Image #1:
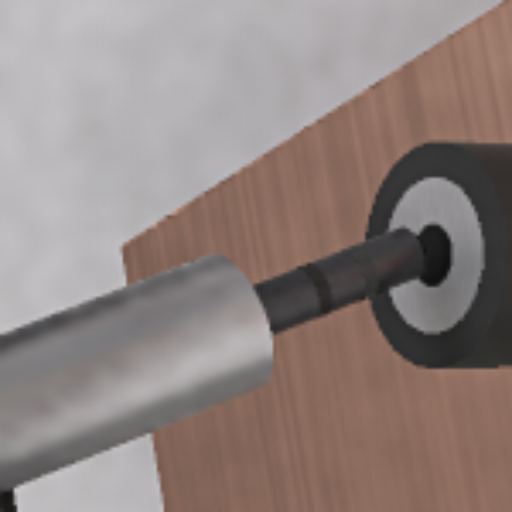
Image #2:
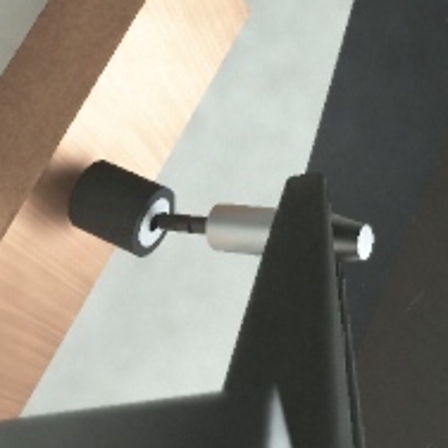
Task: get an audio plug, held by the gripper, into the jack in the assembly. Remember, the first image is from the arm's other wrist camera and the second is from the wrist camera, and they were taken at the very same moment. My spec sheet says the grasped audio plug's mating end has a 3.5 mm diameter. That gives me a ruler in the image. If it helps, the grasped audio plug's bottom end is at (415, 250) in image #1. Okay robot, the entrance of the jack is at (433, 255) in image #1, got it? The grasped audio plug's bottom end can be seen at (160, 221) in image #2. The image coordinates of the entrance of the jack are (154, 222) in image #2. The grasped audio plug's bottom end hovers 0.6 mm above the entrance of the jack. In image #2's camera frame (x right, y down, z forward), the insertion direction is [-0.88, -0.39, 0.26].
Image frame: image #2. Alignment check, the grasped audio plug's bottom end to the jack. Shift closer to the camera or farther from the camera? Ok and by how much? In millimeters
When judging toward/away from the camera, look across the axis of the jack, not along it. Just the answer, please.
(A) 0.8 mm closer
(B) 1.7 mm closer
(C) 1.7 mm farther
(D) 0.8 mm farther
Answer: A
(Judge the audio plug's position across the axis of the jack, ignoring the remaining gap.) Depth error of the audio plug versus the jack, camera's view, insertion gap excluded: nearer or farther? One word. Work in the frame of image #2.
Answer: farther
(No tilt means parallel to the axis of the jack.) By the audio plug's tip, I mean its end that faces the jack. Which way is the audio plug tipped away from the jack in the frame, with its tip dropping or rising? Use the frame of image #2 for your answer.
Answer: dropping
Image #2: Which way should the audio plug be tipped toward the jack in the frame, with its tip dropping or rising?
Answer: rising
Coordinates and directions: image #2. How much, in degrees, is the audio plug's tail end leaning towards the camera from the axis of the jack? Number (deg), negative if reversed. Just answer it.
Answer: 14
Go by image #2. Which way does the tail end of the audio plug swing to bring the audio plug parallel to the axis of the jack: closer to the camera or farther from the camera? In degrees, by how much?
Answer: farther, 14°
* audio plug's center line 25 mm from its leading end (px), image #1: (84, 380)
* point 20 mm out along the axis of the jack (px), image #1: (172, 253)
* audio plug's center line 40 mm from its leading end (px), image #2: (342, 239)
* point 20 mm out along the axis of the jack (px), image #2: (242, 262)
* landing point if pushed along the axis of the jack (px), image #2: (157, 219)
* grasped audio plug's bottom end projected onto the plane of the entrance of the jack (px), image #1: (423, 250)
